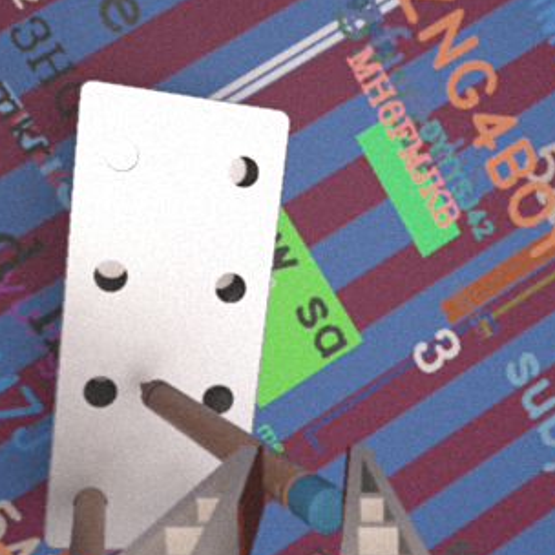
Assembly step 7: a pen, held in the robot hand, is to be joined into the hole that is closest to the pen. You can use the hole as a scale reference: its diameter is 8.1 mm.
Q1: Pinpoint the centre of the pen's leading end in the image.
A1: (141, 384)
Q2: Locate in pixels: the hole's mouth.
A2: (100, 391)
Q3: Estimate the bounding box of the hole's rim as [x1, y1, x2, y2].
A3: [83, 375, 117, 407]
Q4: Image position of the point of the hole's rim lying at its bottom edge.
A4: (101, 407)
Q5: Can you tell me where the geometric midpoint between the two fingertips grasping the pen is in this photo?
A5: (305, 476)
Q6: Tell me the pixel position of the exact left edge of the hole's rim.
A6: (83, 393)
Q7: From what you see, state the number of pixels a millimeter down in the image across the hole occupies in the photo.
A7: 4.0
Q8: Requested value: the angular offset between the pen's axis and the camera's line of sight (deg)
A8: 21°
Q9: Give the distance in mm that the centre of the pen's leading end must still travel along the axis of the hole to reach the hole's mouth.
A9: Unclear when looking along the axis: probably 0 to 9 mm. A look from the side would settle it.
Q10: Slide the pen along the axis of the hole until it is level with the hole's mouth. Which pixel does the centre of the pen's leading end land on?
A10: (140, 383)
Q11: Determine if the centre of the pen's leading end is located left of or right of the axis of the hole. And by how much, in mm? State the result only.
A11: right, 9.6 mm
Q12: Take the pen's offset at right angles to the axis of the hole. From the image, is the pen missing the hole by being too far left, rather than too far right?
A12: No
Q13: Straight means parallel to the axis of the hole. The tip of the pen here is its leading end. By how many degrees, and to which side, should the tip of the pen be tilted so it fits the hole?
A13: 16° to the right
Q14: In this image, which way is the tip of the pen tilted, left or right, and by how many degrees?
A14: Left, 16 degrees
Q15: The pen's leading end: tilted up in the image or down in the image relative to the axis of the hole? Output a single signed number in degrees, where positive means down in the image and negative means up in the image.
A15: 1
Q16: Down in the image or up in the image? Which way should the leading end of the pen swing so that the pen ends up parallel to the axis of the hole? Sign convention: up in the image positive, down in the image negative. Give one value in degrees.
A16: 1
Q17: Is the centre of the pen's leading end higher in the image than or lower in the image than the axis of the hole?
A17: higher
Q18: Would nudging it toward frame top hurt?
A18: Yes
